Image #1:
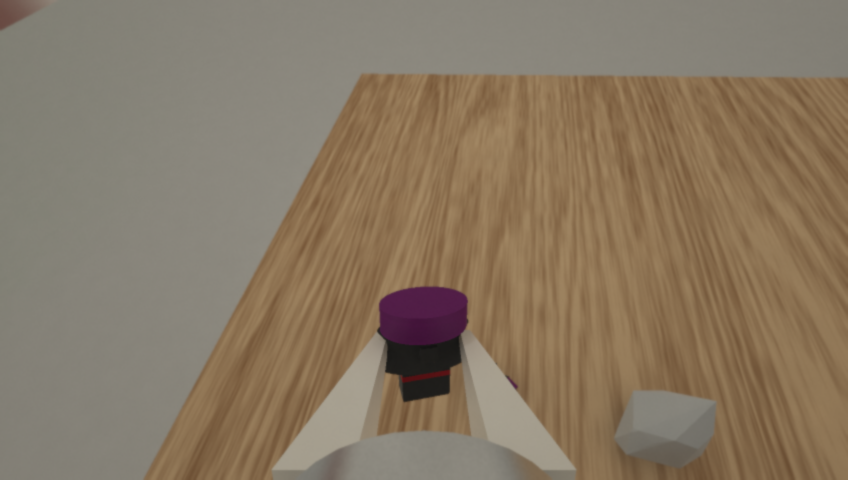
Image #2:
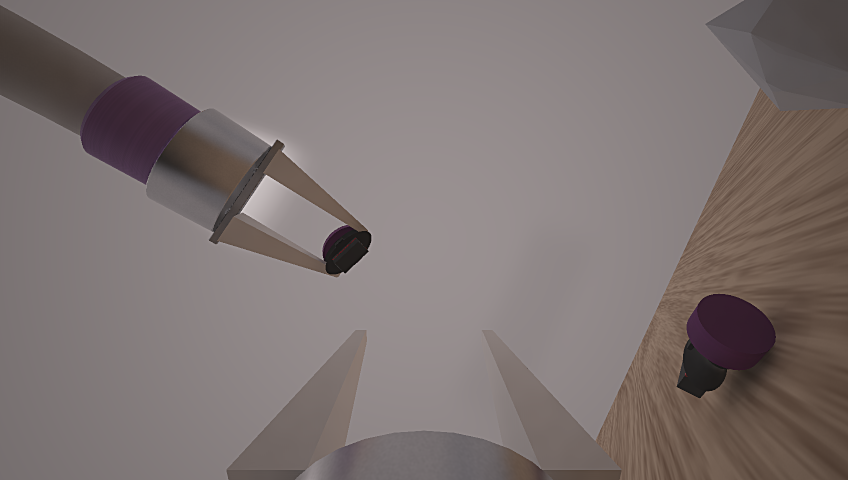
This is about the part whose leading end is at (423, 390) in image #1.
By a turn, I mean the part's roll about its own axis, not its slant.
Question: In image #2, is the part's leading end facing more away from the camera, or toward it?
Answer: Toward
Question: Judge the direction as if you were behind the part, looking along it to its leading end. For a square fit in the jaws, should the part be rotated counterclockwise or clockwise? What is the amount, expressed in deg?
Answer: Clockwise, 14°
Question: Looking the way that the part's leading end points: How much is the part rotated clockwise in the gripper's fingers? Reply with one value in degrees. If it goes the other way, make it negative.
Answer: -14
